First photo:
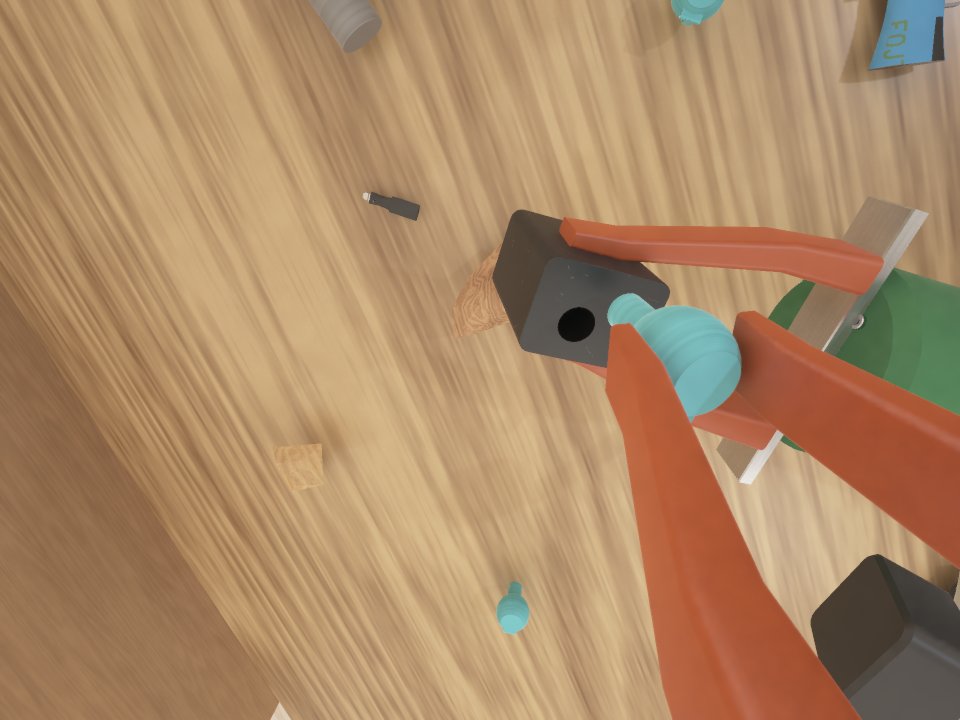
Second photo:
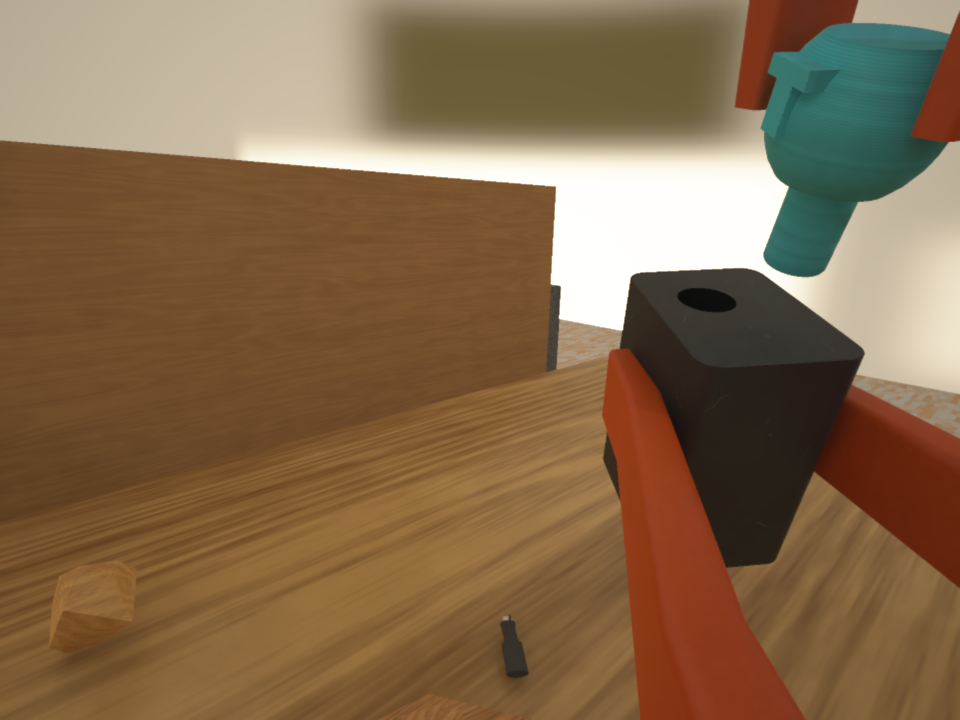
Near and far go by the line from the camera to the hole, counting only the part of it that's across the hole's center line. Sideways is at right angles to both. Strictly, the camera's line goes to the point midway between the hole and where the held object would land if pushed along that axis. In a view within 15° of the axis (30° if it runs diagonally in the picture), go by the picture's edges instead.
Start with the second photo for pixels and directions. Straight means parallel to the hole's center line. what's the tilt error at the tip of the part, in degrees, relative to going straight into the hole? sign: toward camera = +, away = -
-8°

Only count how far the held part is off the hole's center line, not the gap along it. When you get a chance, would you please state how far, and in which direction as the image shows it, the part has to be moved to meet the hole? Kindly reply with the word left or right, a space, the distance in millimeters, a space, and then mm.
left 12.8 mm

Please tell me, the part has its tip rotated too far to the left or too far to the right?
Too far to the left.

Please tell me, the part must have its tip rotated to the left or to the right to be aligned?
To the right.

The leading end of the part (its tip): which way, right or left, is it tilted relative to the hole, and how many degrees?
Left, 5°
